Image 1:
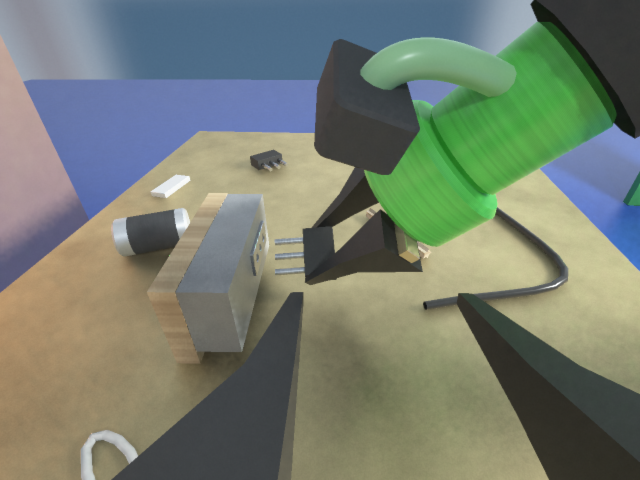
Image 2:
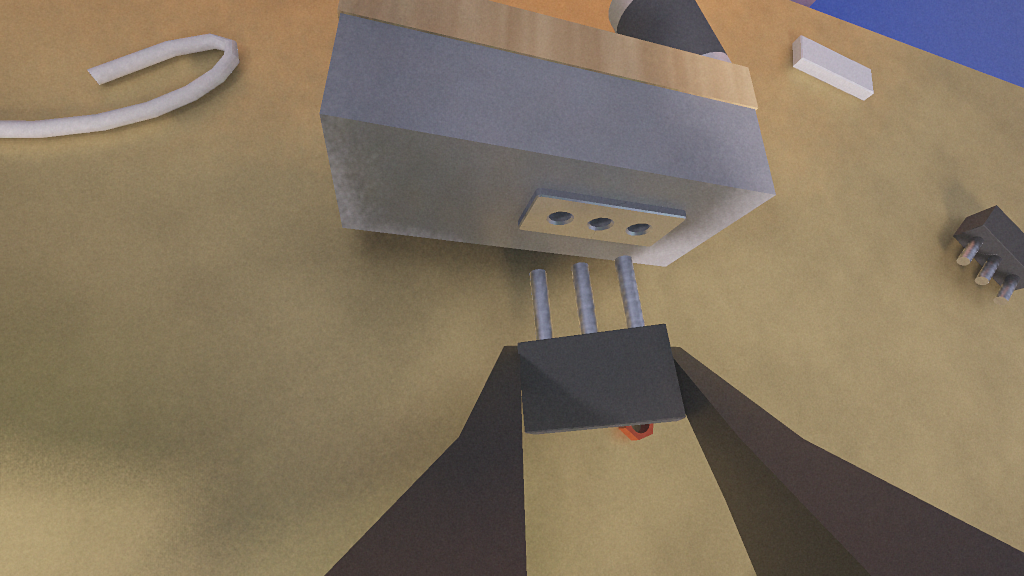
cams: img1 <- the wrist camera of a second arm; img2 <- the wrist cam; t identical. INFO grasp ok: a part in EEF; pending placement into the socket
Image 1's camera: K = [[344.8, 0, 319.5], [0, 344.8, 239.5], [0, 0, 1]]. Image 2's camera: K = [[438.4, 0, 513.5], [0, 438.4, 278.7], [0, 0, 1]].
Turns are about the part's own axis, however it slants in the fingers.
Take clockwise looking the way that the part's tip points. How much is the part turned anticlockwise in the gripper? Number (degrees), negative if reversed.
12
